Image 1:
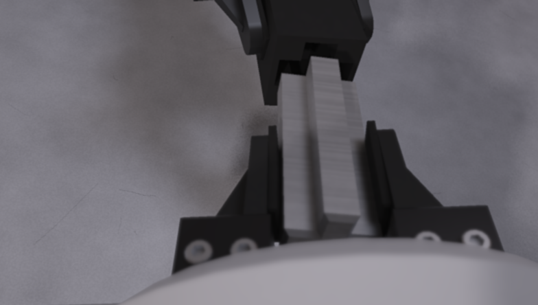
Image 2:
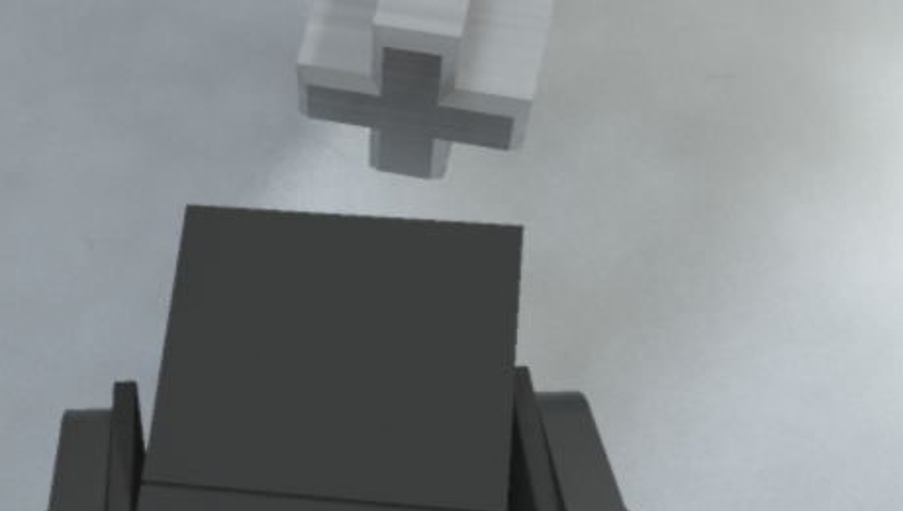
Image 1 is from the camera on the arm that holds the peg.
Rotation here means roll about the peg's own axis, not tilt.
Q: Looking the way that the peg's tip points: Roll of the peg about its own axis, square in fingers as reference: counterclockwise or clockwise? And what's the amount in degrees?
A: 12.6 degrees clockwise
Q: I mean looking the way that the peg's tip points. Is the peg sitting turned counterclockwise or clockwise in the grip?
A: clockwise
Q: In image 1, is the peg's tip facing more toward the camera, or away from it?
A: away
